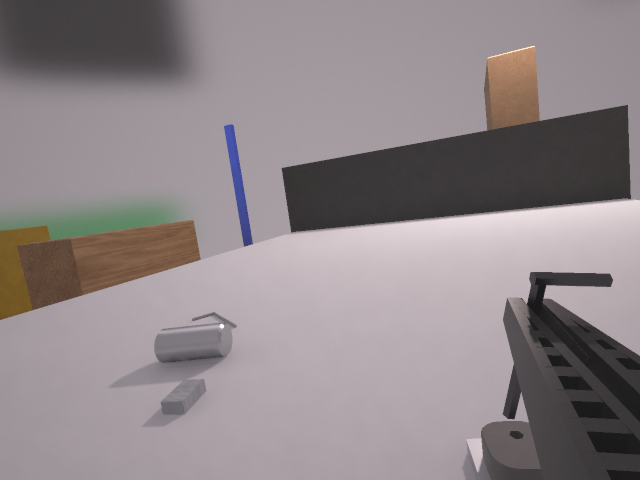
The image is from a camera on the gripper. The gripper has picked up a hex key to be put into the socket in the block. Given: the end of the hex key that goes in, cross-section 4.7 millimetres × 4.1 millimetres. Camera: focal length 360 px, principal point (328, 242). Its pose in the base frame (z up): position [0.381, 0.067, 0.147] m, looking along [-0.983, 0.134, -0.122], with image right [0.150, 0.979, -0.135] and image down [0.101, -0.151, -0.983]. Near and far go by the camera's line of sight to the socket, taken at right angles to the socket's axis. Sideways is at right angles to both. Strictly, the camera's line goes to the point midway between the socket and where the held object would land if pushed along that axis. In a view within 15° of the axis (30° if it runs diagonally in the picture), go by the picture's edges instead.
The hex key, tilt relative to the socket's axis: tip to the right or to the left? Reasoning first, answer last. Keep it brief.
Tip at (508, 415)
50 mm back along its center line: (535, 298)
If it were straight, that would be at (498, 285)
The difference has a component of 35.1 px to the right
At about 3.32 px/mm, that's 35.1 / 3.32 = 10.6 mm
Its back end leans asin(10.6 / 50) = 12° that way, so its tip points to the left
So: Left

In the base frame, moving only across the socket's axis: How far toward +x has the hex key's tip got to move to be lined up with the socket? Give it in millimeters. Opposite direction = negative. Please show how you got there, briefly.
Move to the right ≈ 2.0 mm, along [0.55, 0.84, 0.00]
Move further from the camera ≈ 5.7 mm, along [-0.84, 0.55, 0.00]
x: 2.0 × 0.55 + 5.7 × -0.84 = -3.7 mm
So: -3.7

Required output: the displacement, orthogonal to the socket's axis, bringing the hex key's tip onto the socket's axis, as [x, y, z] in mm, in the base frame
[-3.6, 4.8, 0.0]

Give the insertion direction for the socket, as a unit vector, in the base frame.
[0.00, 0.00, -1.00]

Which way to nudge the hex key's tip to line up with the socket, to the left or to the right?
Right

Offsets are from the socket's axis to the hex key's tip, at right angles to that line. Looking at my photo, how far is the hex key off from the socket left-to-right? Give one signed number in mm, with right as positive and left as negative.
-2.0 mm

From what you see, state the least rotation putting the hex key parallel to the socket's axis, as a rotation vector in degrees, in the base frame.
[4, -16, 0]

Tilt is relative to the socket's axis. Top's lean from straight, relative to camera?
11° toward the camera.

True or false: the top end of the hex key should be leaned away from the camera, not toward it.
True

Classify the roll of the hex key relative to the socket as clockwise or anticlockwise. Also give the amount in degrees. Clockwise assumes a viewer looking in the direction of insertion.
Unclear from this view: probably between 21 degrees clockwise and 9 degrees anticlockwise. A closer look or another angle would help.

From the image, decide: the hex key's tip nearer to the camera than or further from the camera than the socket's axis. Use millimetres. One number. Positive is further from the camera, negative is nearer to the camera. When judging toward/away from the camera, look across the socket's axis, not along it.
-5.7

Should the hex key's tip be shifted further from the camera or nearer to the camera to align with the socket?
Further

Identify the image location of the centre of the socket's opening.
(516, 434)

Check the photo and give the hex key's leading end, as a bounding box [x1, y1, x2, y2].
[502, 410, 515, 419]

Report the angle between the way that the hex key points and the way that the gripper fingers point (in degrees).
90

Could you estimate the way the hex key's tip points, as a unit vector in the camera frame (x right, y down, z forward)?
[0.01, 0.93, 0.37]

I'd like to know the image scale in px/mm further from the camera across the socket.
1.7

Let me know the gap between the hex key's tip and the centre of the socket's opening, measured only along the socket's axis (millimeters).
11.6

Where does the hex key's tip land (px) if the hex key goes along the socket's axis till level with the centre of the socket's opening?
(511, 443)

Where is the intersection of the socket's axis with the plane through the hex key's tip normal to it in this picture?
(514, 407)
